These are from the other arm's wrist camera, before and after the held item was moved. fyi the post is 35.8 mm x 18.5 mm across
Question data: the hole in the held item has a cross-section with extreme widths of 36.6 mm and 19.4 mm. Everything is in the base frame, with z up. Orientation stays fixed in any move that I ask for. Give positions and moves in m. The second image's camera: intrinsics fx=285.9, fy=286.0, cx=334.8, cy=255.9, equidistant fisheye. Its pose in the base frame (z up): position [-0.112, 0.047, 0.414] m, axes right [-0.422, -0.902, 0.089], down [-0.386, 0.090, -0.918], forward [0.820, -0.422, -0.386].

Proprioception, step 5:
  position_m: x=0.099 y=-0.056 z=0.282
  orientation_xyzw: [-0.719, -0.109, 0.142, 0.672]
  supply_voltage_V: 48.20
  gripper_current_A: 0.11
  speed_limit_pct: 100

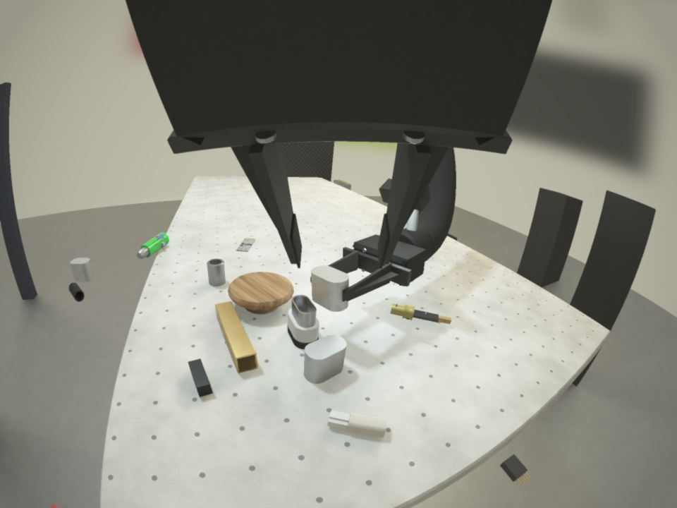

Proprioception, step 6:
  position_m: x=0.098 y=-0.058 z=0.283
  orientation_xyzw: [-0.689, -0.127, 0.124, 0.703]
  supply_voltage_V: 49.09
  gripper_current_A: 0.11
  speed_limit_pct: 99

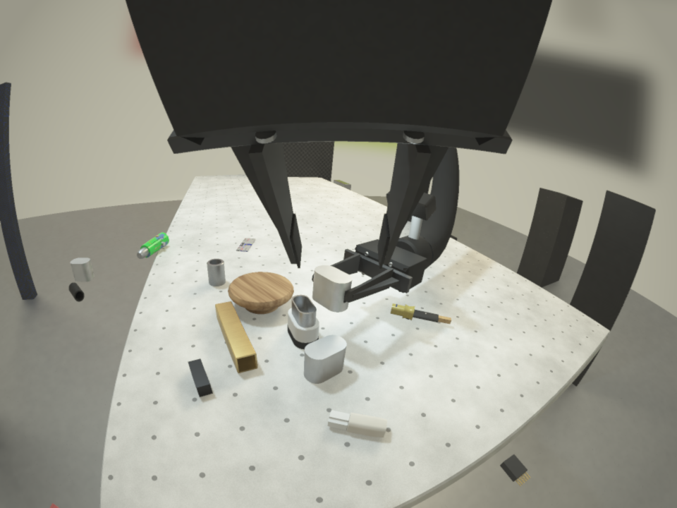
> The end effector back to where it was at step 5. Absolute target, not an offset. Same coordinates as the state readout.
x=0.099 y=-0.056 z=0.282
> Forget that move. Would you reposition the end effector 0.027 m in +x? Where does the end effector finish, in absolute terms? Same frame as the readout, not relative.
x=0.125 y=-0.058 z=0.283
